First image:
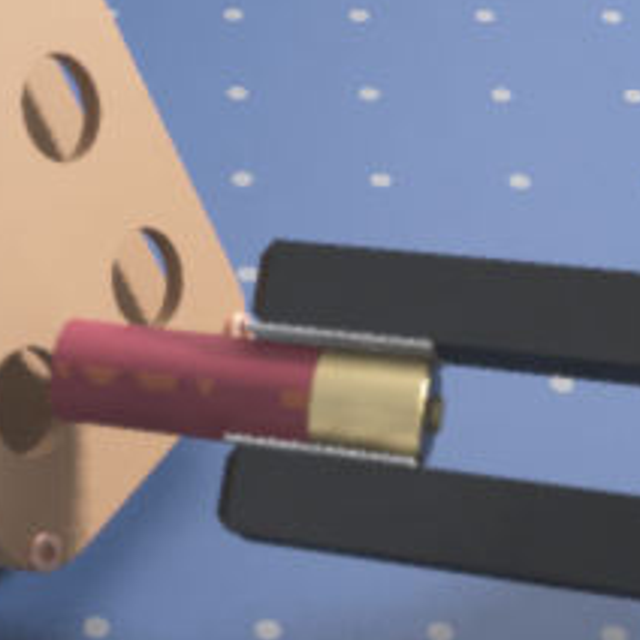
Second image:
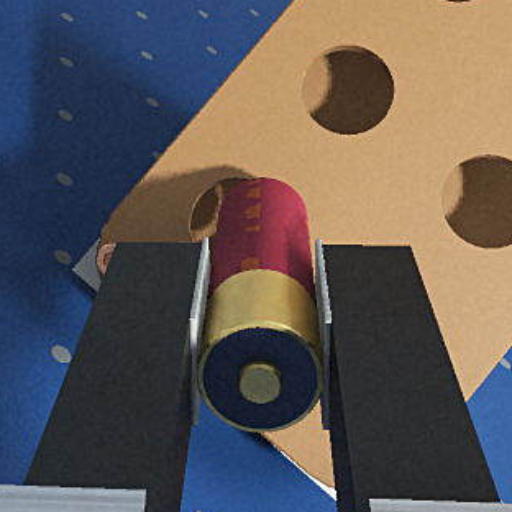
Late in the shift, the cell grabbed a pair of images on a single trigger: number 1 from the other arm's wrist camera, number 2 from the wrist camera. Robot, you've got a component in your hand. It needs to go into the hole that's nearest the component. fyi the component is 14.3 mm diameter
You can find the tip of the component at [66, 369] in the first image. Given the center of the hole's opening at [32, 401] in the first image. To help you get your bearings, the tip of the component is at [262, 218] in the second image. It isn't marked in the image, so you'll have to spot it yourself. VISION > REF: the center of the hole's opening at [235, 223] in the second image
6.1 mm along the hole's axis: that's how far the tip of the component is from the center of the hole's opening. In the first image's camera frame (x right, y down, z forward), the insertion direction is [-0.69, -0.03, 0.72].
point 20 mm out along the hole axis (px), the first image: [136, 403]
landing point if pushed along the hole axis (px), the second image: [262, 221]
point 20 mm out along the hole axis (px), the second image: [232, 212]
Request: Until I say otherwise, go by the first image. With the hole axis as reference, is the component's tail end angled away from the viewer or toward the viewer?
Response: away
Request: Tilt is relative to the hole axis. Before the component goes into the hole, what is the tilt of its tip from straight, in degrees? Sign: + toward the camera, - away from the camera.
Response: +25°
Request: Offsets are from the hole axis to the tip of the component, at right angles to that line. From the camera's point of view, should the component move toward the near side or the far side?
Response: Toward the near side.
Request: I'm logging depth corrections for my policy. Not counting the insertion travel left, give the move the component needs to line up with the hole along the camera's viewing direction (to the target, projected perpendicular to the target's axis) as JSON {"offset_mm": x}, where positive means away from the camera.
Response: {"offset_mm": -1}
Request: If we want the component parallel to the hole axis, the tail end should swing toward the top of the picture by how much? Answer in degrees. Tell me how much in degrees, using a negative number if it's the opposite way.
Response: 6
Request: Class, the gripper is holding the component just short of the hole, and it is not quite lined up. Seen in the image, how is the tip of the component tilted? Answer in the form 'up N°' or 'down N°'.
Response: up 6°
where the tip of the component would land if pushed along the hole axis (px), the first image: [35, 369]
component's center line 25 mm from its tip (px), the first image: [242, 390]
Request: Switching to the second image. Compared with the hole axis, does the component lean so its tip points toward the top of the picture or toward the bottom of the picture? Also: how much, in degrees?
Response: 26° up
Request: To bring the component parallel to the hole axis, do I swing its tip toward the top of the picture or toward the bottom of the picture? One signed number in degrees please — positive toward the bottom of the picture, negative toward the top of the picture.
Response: 26
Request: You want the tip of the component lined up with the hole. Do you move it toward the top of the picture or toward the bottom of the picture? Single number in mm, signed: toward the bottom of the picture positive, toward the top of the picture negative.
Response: 0
